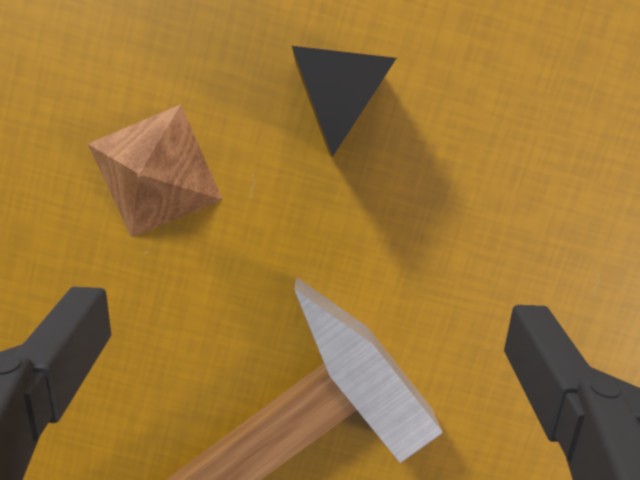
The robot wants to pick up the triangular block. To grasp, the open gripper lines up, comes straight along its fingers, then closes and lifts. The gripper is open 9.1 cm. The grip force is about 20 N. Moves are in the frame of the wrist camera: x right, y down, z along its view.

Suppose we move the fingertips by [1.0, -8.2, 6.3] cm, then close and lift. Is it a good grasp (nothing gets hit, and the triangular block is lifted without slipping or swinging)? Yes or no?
Yes
